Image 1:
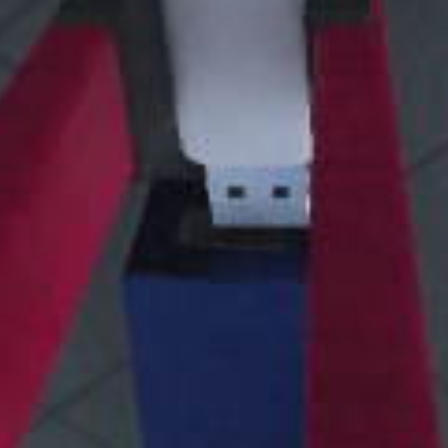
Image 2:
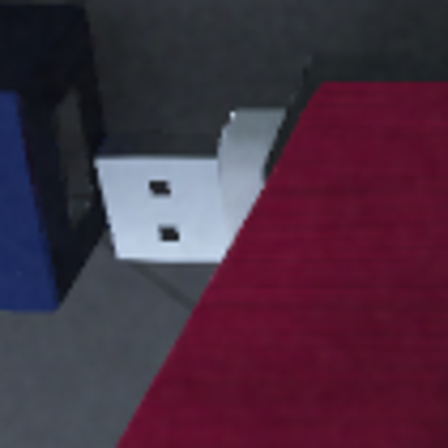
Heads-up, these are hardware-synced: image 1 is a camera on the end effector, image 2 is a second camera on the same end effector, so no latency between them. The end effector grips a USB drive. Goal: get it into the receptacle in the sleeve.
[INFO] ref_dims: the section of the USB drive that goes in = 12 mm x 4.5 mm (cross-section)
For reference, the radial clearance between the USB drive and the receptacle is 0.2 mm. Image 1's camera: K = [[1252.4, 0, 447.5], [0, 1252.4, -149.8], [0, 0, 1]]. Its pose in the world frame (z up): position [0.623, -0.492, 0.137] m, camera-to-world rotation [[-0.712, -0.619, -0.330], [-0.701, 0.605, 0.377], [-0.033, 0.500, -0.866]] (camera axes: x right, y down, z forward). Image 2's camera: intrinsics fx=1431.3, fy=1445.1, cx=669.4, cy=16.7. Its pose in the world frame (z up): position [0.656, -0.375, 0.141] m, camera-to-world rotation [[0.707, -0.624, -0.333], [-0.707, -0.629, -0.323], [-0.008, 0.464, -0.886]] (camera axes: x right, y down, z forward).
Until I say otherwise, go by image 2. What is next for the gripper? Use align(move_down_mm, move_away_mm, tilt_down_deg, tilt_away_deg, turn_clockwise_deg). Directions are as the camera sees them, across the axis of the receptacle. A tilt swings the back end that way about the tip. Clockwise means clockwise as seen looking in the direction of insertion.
align(-3.4, -2.0, 2, 1, 2)
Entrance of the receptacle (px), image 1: x=233, y=228
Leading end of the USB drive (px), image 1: x=264, y=213
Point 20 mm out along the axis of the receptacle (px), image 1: x=226, y=105
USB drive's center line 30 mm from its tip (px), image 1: x=244, y=16
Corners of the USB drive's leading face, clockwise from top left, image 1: x=218, y=200, x=315, y=200, x=311, y=227, x=212, y=227
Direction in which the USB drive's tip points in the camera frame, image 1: [0.00, 0.87, 0.49]
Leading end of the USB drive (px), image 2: x=112, y=196
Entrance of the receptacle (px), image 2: x=73, y=157
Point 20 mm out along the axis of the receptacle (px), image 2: x=285, y=167
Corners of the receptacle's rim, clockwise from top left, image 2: x=74, y=87, x=92, y=197, x=73, y=227, x=53, y=115
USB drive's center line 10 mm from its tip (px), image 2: x=216, y=197
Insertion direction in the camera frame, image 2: [-1.00, -0.05, -0.02]
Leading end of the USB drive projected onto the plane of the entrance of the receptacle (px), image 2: x=78, y=194
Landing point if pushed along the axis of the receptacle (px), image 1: x=265, y=232
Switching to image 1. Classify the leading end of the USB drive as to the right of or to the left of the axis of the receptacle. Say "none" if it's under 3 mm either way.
Right
